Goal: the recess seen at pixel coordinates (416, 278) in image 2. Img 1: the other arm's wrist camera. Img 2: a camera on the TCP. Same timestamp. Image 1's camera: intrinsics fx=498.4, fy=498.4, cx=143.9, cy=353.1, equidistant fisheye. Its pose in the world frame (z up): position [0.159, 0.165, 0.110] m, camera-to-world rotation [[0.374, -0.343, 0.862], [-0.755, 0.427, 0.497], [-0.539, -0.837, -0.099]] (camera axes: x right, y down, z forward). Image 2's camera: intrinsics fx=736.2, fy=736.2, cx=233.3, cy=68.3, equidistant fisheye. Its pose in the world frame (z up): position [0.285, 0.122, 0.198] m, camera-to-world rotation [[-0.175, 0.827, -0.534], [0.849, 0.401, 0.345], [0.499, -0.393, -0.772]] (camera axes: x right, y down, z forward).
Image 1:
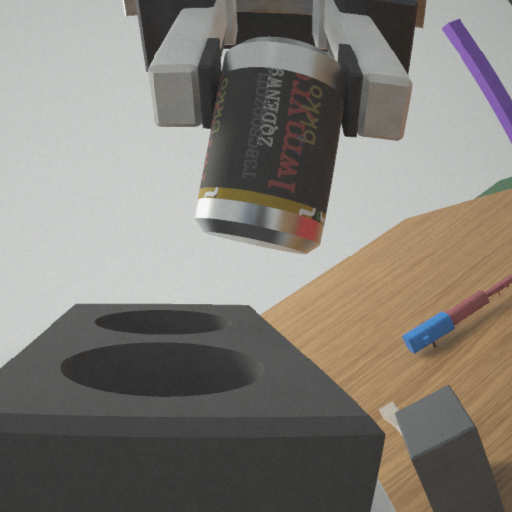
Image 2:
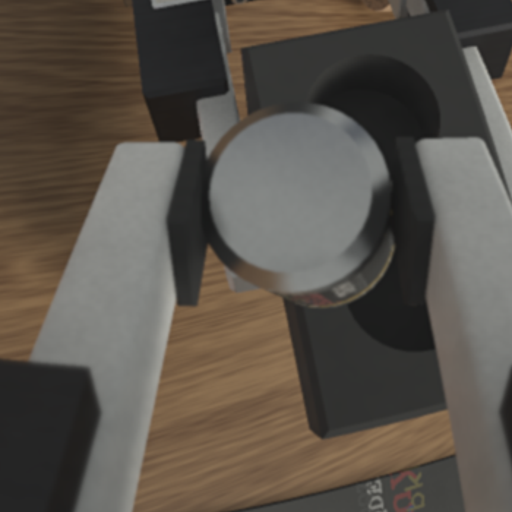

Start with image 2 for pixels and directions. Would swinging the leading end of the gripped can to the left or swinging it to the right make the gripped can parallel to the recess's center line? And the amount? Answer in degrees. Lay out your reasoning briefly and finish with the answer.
Leading end at (324, 237)
30 mm back along its center line: (295, 199)
If it were straight, that would be at (338, 180)
The difference has a component of 43.3 px to the left
At about 8.47 px/mm, that's 43.3 / 8.47 = 5.1 mm
Its rear end leans asin(5.1 / 30) = 10° that way, so its leading end points to the right
Answer: 10 degrees left
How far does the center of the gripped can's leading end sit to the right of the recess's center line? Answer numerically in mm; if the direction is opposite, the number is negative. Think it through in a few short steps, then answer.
Leading end at (324, 237), recess at (416, 278)
Gap along the axis ≈ 15.4 mm
Pushed straight in, it lands at (319, 257)
Its miss has a component of 95.8 px to the left
Scale that way ≈ 5.62 px/mm
Offset = 95.8 / 5.62 = 17.0 mm
Answer: -17.0
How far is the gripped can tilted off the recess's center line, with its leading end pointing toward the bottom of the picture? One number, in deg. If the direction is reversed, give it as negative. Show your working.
Leading end at (324, 237)
30 mm back along its center line: (295, 199)
If it were straight, that would be at (338, 180)
The difference has a component of 16.3 px toward the bottom of the picture
At about 8.11 px/mm, that's 16.3 / 8.11 = 2.0 mm
Its rear end leans asin(2.0 / 30) = 4° that way, so its leading end points toward the top of the picture
Answer: -4
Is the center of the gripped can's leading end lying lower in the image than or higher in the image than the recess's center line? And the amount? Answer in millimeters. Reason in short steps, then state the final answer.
Leading end at (324, 237), recess at (416, 278)
Gap along the axis ≈ 15.4 mm
Pushed straight in, it lands at (319, 257)
Its miss has a component of 25.8 px toward the top of the picture
Scale that way ≈ 5.53 px/mm
Offset = 25.8 / 5.53 = 4.7 mm
Answer: 4.7 mm higher
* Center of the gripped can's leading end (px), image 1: (255, 242)
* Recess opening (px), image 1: (162, 320)
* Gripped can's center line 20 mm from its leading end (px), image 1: (275, 133)
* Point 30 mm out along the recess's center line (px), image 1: (163, 162)
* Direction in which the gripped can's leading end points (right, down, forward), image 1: [-0.18, 0.96, 0.21]
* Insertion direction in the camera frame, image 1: [0.00, 0.97, 0.24]
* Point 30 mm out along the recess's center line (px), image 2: (453, 241)
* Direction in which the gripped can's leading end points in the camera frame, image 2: [0.23, 0.37, 0.90]
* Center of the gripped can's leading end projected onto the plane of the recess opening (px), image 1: (252, 329)
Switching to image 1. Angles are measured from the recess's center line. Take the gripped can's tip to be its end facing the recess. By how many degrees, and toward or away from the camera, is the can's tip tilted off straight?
3 degrees, toward the camera.
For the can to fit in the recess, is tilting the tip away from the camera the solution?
Yes
